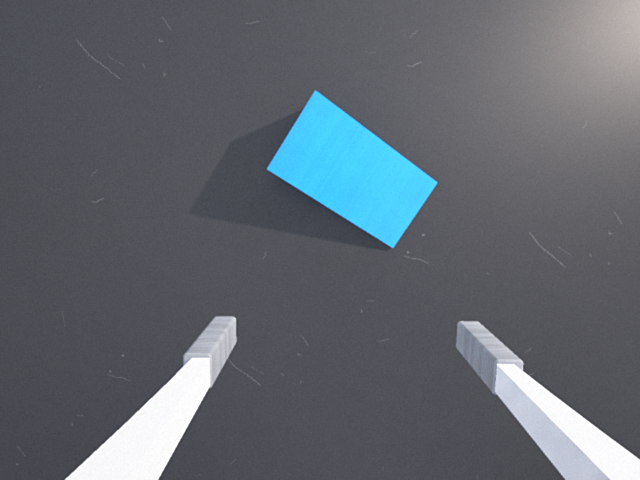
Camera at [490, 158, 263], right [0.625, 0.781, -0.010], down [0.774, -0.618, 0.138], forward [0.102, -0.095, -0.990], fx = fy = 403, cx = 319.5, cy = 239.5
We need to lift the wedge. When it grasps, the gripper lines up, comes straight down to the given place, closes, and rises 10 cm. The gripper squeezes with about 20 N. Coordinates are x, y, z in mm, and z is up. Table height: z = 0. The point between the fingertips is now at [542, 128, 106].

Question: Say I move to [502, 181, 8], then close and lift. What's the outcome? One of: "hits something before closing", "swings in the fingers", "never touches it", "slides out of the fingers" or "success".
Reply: hits something before closing

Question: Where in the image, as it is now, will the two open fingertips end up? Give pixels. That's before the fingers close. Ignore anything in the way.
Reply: [293, 173] and [436, 175]

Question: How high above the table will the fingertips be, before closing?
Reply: 8 mm
